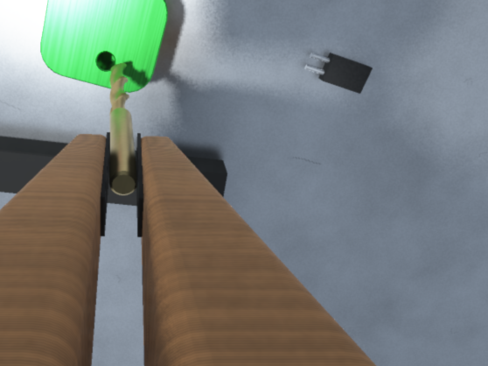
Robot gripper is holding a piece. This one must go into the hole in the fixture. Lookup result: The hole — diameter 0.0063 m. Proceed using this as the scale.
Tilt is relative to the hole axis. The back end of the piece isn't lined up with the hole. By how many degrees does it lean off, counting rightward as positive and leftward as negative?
+5°
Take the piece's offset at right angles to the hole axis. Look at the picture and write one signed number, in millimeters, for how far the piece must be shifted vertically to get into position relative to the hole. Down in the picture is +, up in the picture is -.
-0.9 mm
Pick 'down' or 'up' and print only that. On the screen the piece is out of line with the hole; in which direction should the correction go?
up
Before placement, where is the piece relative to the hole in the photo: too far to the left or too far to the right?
It's too far to the right.
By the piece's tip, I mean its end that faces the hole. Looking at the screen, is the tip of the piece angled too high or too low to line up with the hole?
Too high
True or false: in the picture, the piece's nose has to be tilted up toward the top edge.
False
